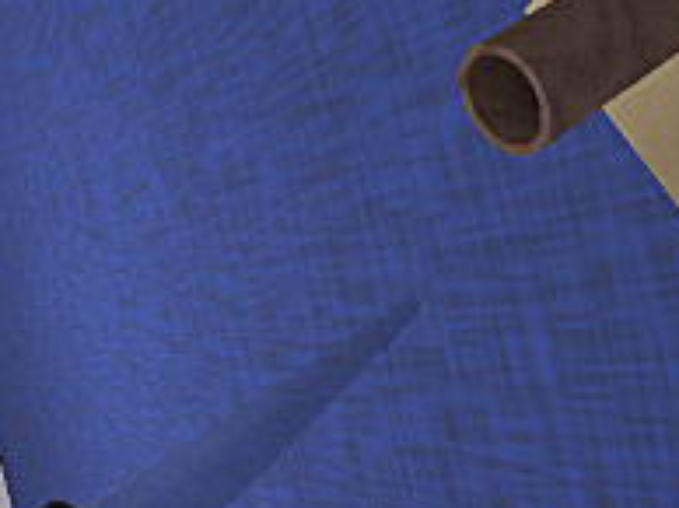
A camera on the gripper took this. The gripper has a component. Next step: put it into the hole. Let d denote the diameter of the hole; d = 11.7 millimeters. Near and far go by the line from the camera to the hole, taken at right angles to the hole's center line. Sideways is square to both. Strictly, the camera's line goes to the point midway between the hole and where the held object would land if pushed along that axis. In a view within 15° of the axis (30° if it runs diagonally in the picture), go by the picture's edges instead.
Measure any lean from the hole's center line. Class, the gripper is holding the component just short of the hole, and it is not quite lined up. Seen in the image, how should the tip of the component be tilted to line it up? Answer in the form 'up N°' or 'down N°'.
down 5.8°

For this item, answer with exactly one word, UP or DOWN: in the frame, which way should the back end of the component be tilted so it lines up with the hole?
UP

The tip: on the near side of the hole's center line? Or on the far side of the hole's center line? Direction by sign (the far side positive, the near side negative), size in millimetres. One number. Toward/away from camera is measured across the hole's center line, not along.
8.6

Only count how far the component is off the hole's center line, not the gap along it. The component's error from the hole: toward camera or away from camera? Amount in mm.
Away from camera, 8.6 mm.

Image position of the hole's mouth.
[503, 100]

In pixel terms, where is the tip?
[414, 302]

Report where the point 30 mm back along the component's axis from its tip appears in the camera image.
[216, 467]

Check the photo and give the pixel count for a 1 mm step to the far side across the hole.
5.4

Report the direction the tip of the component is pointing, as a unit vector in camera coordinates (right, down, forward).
[0.78, -0.51, 0.36]

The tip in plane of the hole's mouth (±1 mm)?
no

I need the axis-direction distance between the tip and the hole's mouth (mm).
19.9 mm

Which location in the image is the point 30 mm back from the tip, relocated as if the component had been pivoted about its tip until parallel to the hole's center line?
[203, 442]

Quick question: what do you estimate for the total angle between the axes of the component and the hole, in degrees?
6.3°
